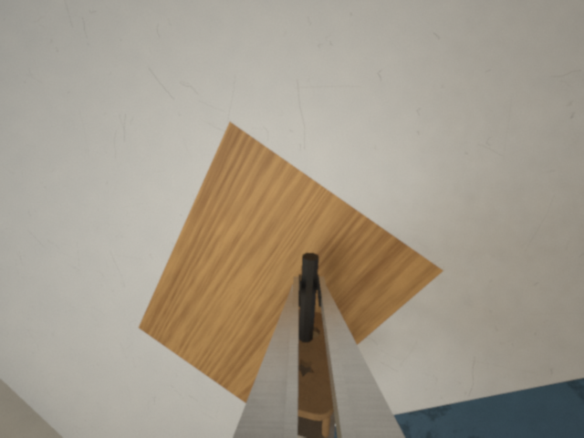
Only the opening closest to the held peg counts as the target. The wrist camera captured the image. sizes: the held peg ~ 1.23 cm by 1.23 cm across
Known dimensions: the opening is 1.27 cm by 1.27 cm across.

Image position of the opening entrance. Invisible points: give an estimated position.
(312, 331)
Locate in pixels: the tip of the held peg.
(305, 336)
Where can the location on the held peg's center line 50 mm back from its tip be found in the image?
(308, 287)
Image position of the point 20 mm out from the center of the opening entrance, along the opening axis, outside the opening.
(313, 313)
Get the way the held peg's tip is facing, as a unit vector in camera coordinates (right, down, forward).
[-0.03, 0.94, 0.34]
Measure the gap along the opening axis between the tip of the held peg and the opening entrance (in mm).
1.0 mm
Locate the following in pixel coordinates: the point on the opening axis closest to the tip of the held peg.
(312, 331)
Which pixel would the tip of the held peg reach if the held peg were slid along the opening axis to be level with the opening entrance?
(305, 337)
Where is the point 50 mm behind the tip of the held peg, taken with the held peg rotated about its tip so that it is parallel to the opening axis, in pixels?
(306, 287)
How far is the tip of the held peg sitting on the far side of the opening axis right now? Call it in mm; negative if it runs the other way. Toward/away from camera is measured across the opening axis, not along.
-6.9
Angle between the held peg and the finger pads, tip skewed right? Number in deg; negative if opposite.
-2
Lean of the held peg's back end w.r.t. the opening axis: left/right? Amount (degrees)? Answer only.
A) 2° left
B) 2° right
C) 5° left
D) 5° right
B
